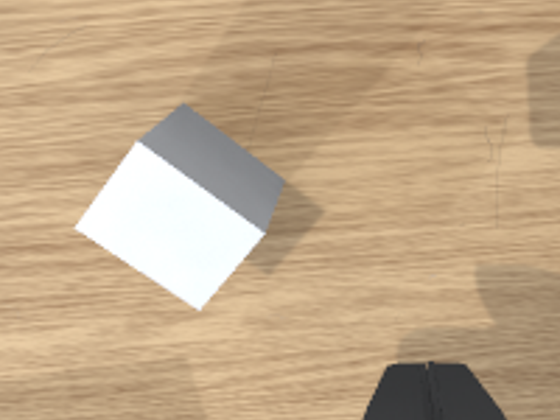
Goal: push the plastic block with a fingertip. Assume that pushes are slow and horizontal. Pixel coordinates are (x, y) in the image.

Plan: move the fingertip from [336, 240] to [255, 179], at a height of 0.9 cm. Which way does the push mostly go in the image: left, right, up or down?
left

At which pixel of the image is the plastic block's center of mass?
[191, 201]

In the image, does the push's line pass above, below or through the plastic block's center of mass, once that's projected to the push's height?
Above it

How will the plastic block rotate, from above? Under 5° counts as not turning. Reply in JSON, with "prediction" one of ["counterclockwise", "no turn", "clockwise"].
{"prediction": "counterclockwise"}
